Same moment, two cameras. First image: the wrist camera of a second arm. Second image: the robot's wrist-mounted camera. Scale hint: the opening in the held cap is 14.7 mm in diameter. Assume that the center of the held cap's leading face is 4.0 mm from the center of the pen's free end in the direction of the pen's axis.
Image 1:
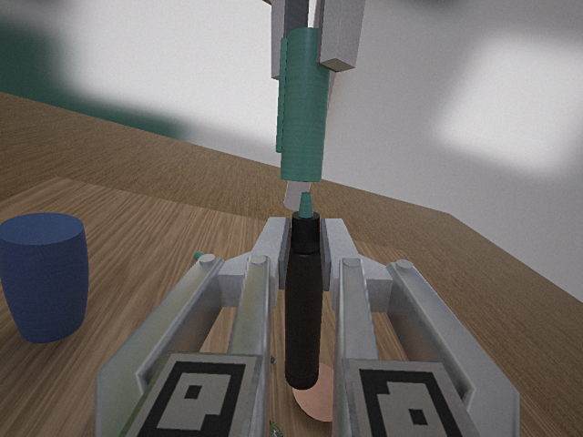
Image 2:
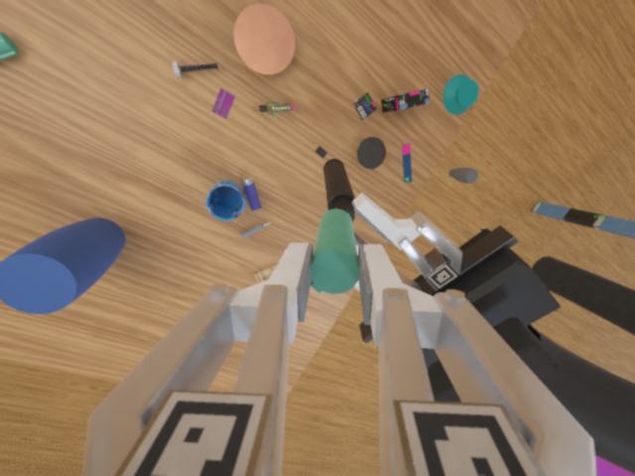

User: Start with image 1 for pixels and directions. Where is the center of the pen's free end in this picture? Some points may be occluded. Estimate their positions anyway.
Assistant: (306, 193)
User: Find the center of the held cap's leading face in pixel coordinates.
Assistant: (300, 180)
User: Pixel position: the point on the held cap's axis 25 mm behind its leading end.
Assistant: (304, 120)
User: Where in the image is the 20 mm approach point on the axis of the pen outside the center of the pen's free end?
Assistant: (307, 144)
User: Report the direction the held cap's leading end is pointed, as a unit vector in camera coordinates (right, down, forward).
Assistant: [-0.07, 0.97, 0.22]
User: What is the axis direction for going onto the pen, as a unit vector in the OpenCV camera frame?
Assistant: [-0.01, 0.93, 0.37]
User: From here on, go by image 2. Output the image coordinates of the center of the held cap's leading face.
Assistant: (336, 224)
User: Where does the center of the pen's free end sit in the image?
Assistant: (346, 225)
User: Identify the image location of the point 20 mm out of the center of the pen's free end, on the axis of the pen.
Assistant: (350, 243)
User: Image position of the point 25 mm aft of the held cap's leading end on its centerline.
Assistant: (335, 241)
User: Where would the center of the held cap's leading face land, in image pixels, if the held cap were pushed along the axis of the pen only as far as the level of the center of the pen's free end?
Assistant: (335, 221)
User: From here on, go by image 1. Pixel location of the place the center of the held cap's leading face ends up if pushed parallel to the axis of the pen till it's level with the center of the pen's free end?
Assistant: (300, 189)
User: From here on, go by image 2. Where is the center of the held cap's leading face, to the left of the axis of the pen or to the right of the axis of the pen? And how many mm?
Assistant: 5.7 mm left
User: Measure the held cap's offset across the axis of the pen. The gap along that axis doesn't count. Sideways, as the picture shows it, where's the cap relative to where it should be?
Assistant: Too far left
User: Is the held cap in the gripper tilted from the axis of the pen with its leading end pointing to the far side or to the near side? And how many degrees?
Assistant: 9° to the far side
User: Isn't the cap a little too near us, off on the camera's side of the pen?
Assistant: Yes
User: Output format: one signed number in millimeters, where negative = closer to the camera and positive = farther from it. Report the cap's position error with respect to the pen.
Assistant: -3.7
